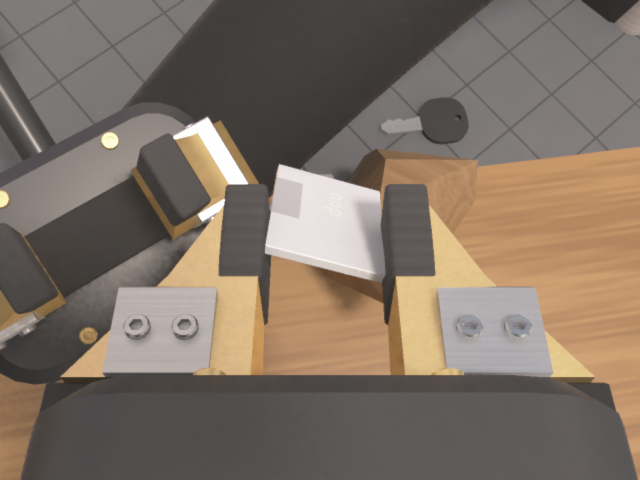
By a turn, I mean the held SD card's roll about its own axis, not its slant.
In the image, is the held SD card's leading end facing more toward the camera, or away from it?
away
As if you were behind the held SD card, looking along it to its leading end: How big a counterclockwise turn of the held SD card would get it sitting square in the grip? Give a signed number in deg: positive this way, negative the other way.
16
